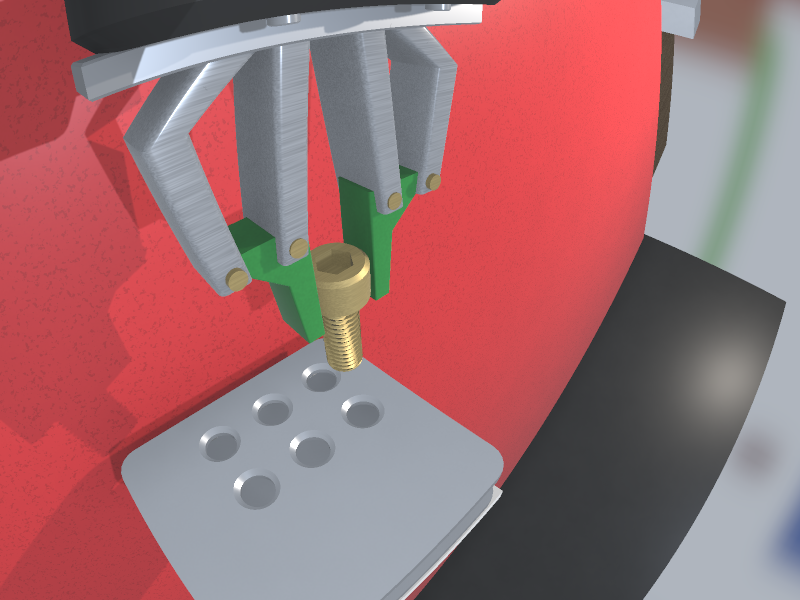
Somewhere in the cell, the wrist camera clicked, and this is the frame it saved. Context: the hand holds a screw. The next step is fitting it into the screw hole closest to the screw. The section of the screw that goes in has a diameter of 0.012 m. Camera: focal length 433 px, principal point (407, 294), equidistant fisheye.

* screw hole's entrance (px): (362, 410)
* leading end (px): (344, 358)
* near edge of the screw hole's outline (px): (364, 423)
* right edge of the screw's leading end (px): (362, 356)
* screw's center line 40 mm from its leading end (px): (334, 263)
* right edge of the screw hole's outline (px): (379, 409)
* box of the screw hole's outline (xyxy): [346, 398, 379, 423]
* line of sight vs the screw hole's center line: 39°
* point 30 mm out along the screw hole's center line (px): (359, 355)
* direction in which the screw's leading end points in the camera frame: [-0.03, 0.72, 0.69]
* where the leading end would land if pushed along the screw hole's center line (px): (350, 419)
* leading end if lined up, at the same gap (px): (358, 349)
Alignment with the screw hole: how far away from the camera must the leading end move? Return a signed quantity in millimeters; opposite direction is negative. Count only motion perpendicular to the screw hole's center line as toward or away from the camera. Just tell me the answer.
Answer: 3.9
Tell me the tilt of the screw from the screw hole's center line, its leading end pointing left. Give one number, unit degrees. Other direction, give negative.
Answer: -1
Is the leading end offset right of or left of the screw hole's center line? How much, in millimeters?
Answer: left, 4.8 mm
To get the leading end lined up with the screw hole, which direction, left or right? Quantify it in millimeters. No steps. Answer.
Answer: right, 4.8 mm
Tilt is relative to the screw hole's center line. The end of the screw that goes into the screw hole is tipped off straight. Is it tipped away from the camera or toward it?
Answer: away
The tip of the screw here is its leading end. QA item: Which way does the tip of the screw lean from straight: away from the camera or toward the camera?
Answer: The tip leans 8° away from the camera.
